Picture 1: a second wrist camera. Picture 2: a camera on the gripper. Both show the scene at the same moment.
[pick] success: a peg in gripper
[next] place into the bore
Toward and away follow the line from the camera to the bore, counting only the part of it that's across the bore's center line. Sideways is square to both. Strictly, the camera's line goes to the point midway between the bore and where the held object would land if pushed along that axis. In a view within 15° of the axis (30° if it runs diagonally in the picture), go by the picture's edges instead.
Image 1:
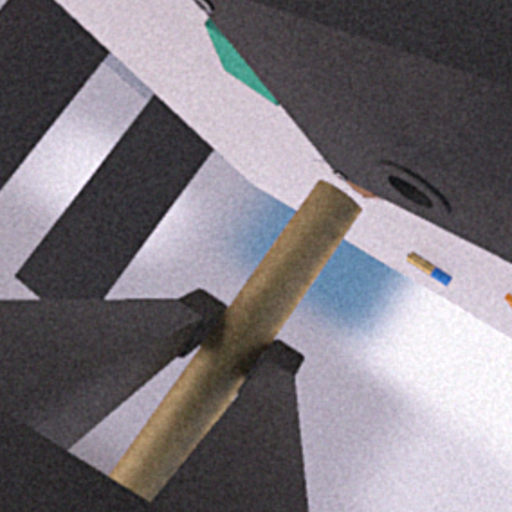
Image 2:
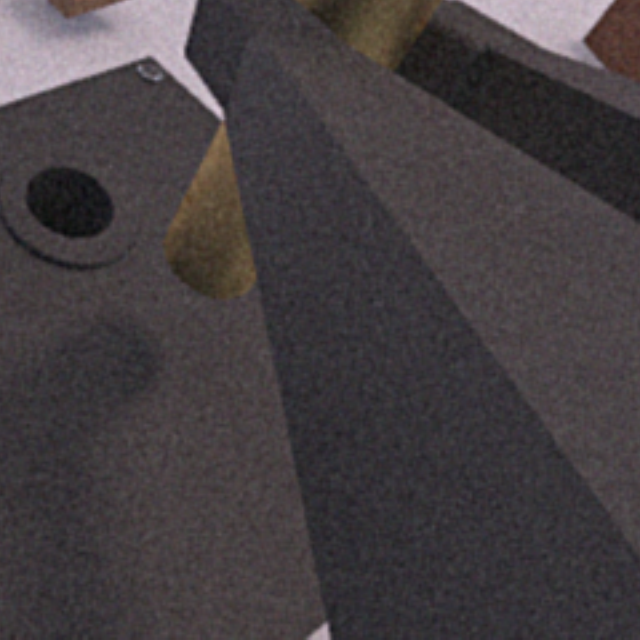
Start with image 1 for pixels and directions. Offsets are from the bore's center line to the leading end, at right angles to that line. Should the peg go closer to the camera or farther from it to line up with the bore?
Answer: Farther
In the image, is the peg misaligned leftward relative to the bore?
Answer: Yes
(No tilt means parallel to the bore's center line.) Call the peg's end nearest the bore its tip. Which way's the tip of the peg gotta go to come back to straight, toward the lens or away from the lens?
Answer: Toward
